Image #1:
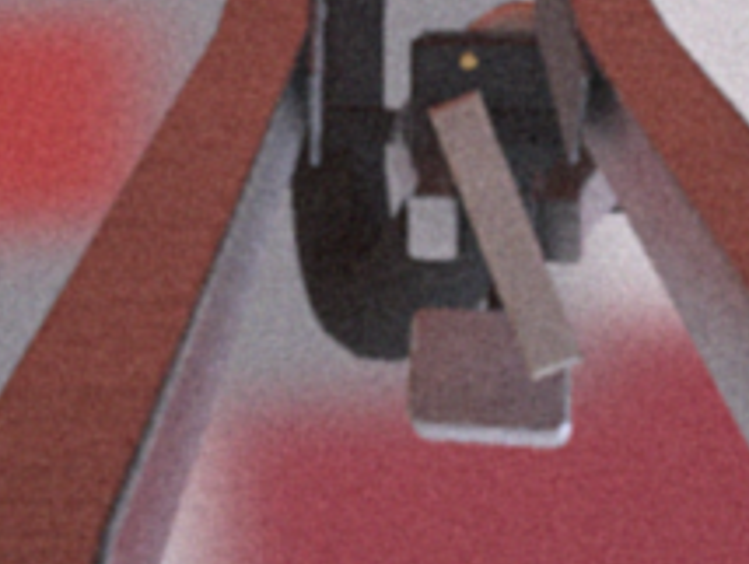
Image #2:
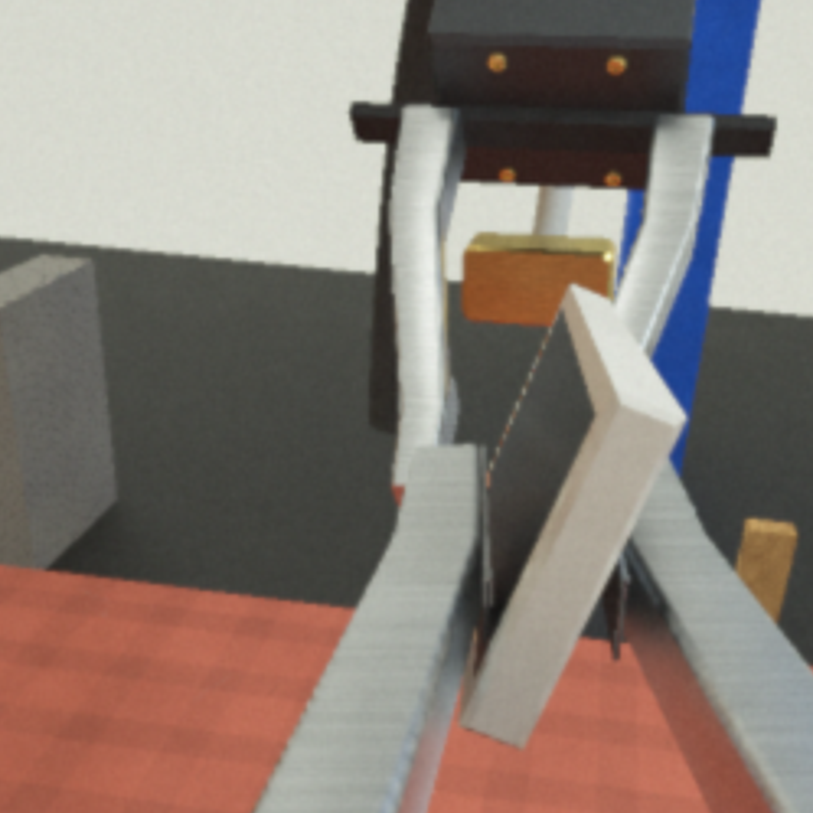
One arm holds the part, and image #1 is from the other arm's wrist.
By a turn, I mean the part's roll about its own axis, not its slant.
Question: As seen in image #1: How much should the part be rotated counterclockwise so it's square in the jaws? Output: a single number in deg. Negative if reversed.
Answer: -22.3
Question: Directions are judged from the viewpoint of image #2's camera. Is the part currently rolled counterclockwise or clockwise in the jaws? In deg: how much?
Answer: Clockwise, 22.3°
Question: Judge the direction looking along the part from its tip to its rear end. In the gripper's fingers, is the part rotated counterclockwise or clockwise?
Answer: Counterclockwise
